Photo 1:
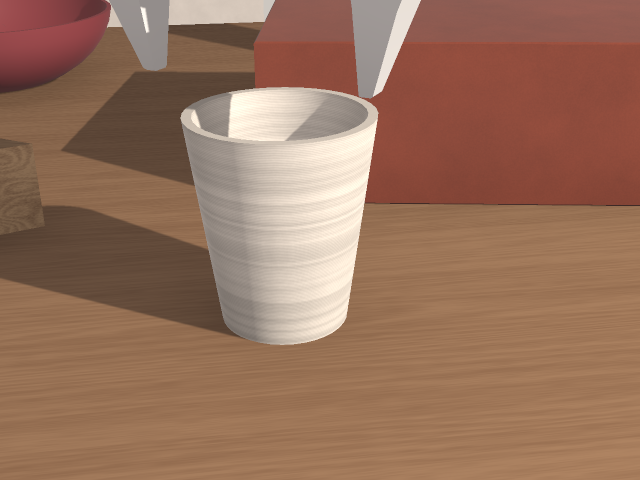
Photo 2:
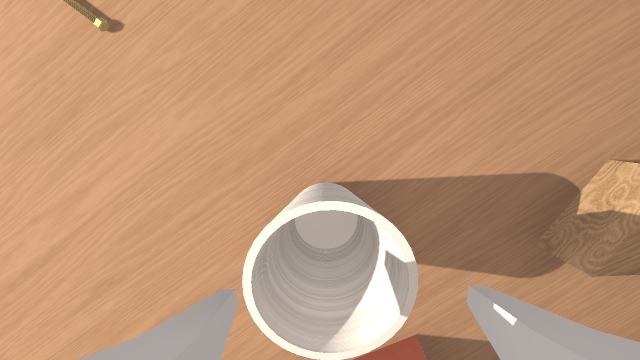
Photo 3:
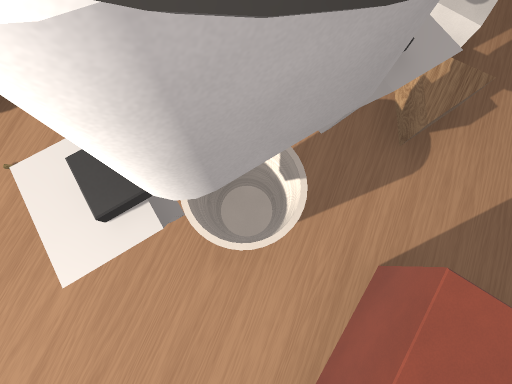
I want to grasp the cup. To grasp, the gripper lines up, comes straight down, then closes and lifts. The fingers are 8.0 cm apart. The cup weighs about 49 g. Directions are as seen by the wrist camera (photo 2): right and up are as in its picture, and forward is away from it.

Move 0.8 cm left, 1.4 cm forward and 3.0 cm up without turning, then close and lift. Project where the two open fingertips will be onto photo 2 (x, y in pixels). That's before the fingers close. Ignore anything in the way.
(227, 206) and (428, 202)

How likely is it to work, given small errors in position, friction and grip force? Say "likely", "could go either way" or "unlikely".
unlikely
